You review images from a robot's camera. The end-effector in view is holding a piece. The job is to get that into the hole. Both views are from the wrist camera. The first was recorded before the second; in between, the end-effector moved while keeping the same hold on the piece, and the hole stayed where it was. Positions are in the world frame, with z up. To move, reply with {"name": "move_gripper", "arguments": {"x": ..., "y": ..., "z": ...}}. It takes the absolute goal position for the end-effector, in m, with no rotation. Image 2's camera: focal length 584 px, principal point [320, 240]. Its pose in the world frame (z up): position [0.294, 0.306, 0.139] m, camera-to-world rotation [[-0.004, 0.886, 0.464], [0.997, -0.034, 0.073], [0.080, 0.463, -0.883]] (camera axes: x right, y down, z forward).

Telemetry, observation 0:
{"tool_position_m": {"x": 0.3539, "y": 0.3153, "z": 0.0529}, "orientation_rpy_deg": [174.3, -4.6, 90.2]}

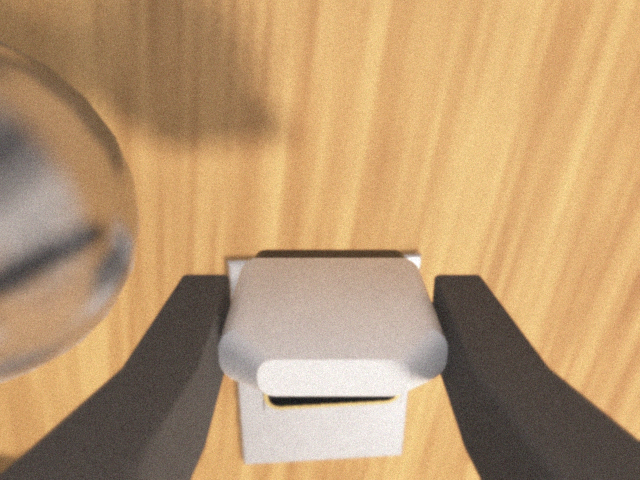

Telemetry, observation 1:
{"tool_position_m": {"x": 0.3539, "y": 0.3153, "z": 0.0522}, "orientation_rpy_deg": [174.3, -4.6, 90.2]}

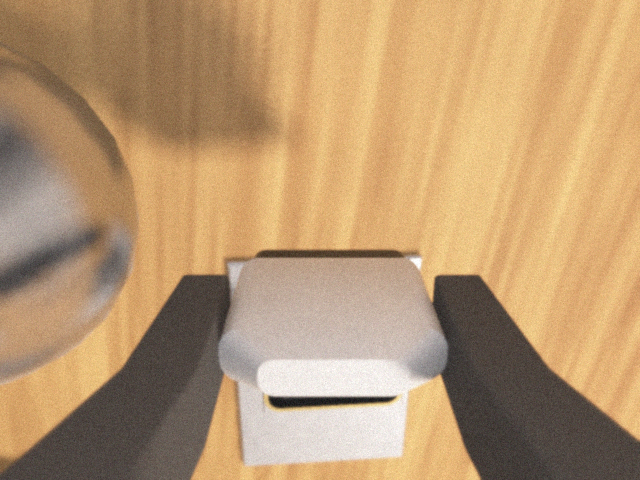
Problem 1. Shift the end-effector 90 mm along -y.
{"name": "move_gripper", "arguments": {"x": 0.3539, "y": 0.2253, "z": 0.0522}}
